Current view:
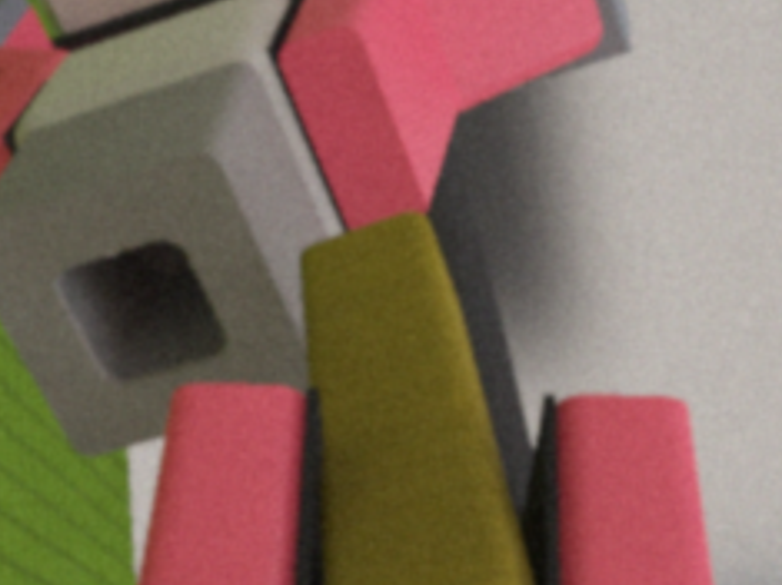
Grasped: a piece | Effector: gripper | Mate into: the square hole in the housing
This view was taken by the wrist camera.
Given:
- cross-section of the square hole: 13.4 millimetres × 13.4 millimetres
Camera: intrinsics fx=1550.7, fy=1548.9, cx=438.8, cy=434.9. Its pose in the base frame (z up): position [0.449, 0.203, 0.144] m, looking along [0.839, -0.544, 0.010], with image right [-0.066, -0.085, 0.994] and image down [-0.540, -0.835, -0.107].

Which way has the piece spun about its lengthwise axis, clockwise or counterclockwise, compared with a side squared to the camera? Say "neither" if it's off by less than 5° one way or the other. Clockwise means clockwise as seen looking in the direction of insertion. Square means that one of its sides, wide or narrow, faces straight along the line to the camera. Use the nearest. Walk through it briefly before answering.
Across its tip, its midline runs from (320, 304) to (439, 263)
Square to the camera, that would run from (317, 294) to (442, 273)
So it's rolled about 10° counterclockwise
Final answer: Counterclockwise
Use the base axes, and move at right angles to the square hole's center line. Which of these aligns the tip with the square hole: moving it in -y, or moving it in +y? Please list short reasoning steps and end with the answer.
Move right ≈ -20.8 mm, along [-0.10, -0.39, 0.92]
Move away from the camera ≈ 13.4 mm, along [0.04, -0.92, -0.38]
y: -20.8 × -0.39 + 13.4 × -0.92 = -4.2 mm
Final answer: -y
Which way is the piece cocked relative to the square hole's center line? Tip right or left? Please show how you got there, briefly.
Tip at (380, 283)
30 mm back along its center line: (410, 457)
If it were straight, that would be at (351, 465)
The difference has a component of 53.3 px right
At about 12.97 px/mm, that's 53.3 / 12.97 = 4.1 mm
Its tail end leans asin(4.1 / 30) = 8° that way, so its tip points left
Final answer: Left
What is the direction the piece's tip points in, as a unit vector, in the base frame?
[1.00, -0.01, -0.05]
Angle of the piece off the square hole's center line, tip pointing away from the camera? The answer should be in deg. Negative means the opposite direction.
4
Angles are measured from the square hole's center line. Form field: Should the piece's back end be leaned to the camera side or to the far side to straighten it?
The back end should be leaned 4° to the far side.
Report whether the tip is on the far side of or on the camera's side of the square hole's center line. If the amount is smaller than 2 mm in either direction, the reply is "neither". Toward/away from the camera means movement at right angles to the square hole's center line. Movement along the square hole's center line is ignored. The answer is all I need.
Camera's side
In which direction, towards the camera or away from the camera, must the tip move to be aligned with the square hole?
Away
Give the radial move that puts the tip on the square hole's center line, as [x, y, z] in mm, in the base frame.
[2.6, -4.4, -24.2]
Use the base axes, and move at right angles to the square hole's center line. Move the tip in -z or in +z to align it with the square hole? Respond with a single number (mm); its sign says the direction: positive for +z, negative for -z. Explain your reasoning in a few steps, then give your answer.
Move right ≈ -20.8 mm, along [-0.10, -0.39, 0.92]
Move away from the camera ≈ 13.4 mm, along [0.04, -0.92, -0.38]
z: -20.8 × 0.92 + 13.4 × -0.38 = -24.2 mm
Final answer: -24.2
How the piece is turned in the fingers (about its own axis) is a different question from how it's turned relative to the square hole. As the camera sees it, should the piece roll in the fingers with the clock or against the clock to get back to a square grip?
with the clock
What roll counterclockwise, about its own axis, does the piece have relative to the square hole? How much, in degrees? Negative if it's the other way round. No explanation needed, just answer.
-2
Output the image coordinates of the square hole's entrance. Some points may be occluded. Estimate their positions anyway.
(142, 314)
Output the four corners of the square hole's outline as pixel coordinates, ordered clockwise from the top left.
(50, 275), (175, 236), (232, 352), (111, 387)
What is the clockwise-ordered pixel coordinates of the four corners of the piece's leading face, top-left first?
(298, 250), (419, 208), (458, 315), (342, 355)
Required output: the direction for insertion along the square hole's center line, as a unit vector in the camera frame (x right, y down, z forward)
[0.04, -0.55, 0.84]
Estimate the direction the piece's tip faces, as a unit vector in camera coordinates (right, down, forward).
[-0.11, -0.53, 0.84]
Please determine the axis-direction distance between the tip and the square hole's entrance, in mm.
4.8
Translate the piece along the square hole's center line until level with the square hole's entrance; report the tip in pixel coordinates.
(383, 260)
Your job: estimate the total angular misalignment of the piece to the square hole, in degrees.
9
